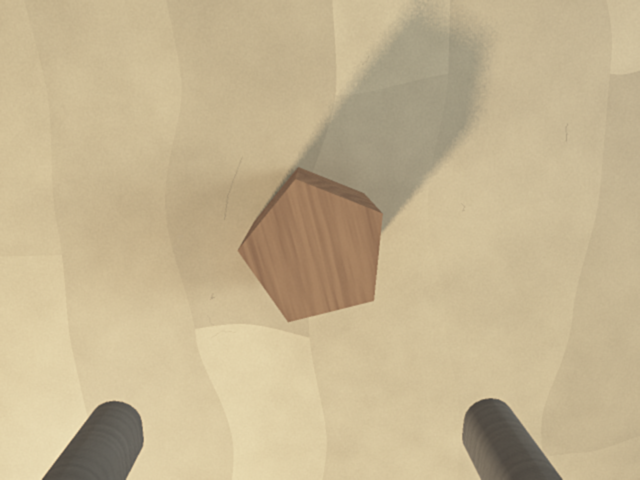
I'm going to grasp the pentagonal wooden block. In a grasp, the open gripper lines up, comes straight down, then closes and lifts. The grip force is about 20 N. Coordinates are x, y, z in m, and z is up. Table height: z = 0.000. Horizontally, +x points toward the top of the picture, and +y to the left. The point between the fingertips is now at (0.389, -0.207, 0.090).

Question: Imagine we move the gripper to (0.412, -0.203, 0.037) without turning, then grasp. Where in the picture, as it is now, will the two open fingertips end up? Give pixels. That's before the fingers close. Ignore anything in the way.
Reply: (183, 259) and (400, 259)

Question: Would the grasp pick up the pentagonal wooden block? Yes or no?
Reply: Yes

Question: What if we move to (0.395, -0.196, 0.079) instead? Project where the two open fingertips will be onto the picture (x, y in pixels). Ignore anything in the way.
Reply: (115, 376) and (405, 374)

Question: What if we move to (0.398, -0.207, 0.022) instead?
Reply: (208, 283) and (400, 284)
